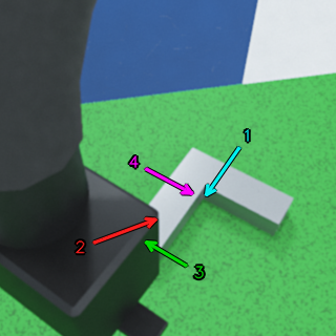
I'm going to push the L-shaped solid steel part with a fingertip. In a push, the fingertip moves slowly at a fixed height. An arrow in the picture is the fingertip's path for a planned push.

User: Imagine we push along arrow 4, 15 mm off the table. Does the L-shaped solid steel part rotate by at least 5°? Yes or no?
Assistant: No
